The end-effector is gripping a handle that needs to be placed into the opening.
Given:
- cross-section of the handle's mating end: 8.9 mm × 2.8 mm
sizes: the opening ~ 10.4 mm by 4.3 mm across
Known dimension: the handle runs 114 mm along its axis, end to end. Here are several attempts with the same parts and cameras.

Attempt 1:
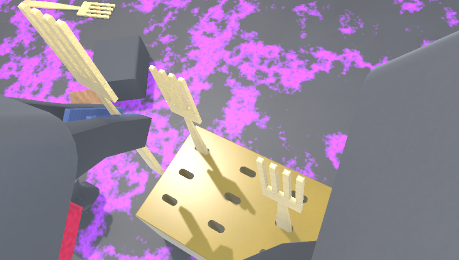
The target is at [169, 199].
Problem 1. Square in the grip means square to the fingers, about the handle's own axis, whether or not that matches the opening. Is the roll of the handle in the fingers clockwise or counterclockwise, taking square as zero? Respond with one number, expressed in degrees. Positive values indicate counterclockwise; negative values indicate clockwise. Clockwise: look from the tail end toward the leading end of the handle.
-9.0
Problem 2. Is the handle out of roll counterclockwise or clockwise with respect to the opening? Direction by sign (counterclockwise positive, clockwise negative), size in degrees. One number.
-2.5
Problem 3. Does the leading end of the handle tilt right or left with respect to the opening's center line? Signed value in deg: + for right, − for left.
-0.4
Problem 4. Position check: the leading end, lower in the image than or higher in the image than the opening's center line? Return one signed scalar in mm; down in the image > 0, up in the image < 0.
-6.5
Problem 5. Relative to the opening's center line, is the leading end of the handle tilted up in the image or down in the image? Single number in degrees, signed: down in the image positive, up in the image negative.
0.5
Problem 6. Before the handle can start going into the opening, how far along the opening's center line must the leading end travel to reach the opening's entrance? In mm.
26.5 mm

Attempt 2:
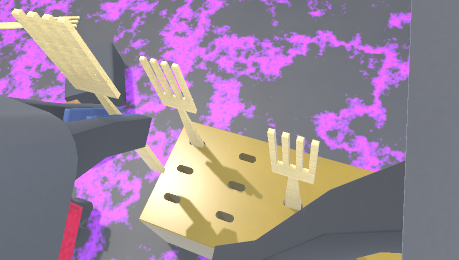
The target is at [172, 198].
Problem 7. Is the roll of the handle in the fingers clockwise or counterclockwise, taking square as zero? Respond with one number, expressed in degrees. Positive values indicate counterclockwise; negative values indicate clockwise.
4.4
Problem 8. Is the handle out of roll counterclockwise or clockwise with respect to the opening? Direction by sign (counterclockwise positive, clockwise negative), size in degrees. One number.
1.7
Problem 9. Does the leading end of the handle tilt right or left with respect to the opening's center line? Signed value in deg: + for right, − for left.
0.0
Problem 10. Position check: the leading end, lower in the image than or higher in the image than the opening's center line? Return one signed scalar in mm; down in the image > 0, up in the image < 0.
-8.2
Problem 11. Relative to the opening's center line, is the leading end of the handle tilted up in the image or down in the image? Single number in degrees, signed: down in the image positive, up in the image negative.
0.0
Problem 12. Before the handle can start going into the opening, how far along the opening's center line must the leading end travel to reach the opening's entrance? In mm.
19.6 mm
